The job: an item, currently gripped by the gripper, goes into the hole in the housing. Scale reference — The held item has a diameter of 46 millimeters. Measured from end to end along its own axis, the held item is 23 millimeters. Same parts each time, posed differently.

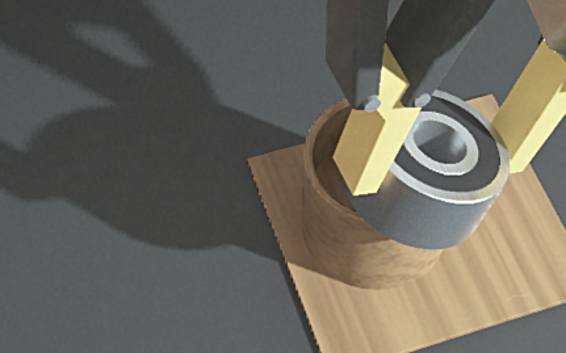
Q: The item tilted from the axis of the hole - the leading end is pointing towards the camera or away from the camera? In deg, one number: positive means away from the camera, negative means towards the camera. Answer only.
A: -11
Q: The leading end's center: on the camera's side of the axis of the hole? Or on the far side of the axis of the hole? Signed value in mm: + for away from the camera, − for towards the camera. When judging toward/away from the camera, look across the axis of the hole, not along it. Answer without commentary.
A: -17.5

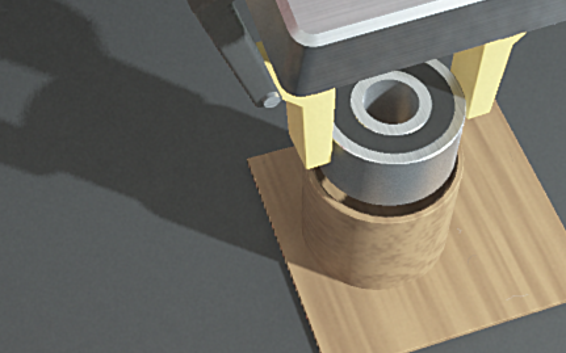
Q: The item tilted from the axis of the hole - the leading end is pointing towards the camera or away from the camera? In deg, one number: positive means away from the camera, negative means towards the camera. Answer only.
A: 0
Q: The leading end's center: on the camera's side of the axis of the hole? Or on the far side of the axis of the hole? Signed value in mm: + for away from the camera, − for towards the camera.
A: 0.0

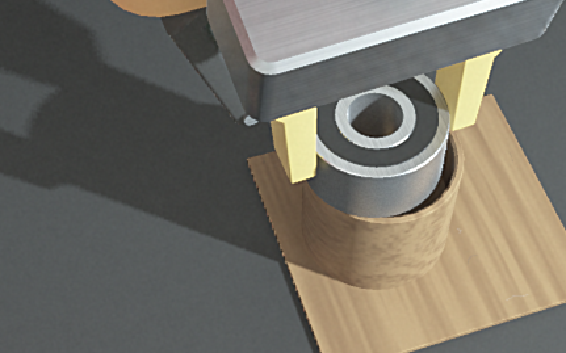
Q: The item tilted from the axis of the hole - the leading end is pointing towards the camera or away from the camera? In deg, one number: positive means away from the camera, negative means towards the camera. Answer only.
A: 0
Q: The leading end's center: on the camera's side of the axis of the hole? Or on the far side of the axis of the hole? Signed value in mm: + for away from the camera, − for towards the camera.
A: -2.3

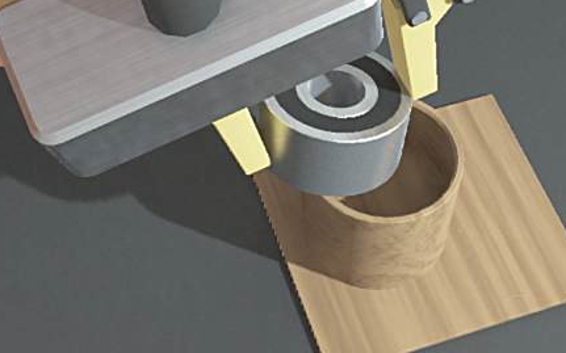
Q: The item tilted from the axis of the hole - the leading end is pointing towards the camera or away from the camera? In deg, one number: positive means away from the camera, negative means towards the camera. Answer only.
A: -11
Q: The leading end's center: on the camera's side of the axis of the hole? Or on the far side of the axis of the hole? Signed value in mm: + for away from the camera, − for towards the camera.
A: -5.8

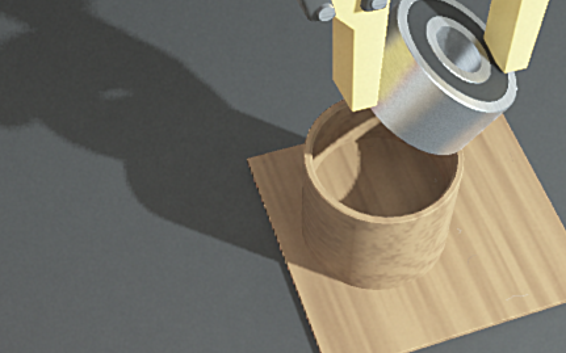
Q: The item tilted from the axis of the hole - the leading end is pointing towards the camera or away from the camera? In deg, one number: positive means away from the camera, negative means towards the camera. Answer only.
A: -12
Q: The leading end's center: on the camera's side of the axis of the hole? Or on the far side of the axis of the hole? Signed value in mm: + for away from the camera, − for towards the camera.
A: 8.8

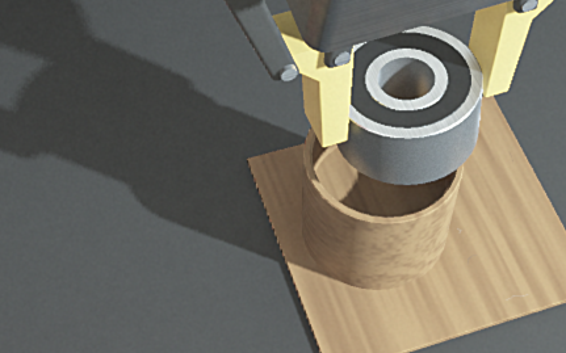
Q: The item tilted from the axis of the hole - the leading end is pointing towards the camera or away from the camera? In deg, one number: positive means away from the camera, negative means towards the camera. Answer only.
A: -2
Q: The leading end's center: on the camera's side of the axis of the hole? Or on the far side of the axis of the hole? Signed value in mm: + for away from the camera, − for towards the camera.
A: 3.1

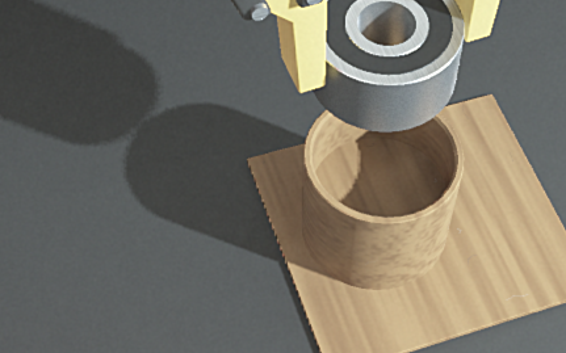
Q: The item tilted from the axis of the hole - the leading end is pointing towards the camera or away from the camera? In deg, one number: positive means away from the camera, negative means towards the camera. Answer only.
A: 1
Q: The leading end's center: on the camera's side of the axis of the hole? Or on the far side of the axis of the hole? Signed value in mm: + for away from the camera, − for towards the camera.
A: 12.7

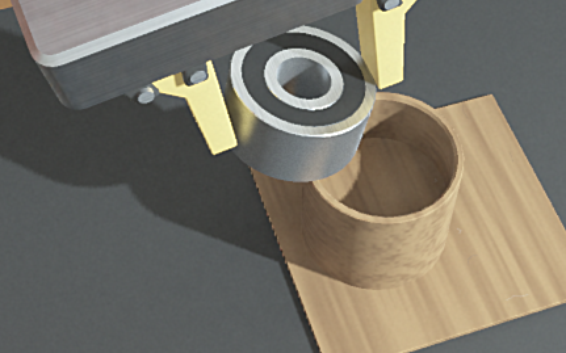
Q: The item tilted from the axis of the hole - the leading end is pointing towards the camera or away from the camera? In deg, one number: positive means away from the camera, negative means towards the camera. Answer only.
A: -5
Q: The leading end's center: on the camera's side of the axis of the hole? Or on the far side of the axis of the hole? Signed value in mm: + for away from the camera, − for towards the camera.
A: 5.7
